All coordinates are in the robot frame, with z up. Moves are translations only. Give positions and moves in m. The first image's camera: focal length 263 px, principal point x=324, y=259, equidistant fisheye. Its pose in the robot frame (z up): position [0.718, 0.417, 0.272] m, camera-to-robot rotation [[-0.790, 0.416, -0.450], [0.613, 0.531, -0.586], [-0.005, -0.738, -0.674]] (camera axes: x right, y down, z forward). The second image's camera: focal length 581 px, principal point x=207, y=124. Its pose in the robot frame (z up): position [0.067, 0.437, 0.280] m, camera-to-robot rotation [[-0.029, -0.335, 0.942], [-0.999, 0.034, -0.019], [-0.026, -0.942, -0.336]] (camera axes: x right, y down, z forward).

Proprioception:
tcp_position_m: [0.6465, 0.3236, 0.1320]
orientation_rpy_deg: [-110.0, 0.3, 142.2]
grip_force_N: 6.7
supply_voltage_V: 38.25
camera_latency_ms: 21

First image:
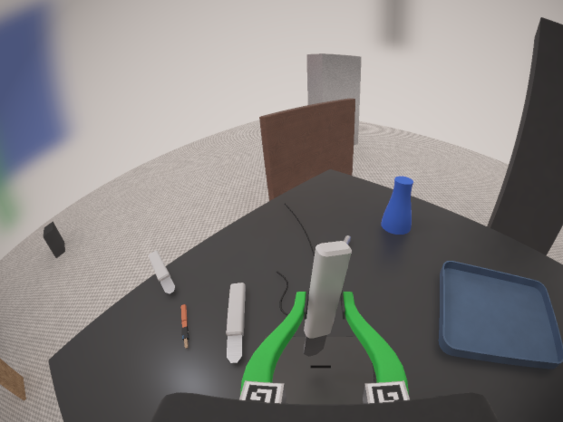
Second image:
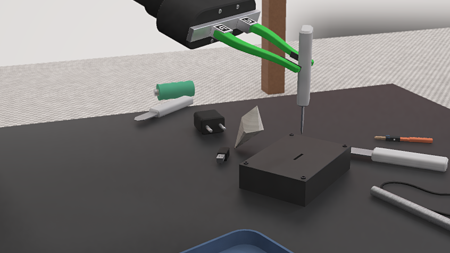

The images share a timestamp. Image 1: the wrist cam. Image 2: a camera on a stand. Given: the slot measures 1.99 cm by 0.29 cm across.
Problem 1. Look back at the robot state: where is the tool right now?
[0.6465, 0.3236, 0.1320]
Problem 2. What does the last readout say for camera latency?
21 ms
